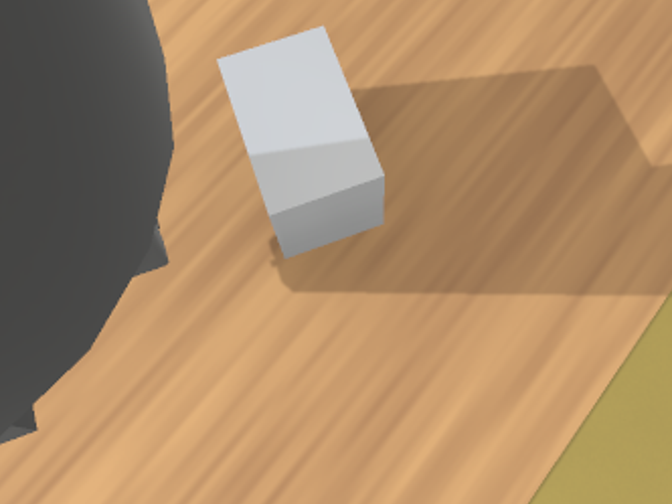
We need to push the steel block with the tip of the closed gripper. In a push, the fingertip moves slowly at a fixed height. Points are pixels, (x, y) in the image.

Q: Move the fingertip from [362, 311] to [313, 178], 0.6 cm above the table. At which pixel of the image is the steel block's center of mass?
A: [303, 145]

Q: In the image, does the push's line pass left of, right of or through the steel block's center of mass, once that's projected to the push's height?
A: Through it

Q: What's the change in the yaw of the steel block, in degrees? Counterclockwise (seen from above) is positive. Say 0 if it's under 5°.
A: 0
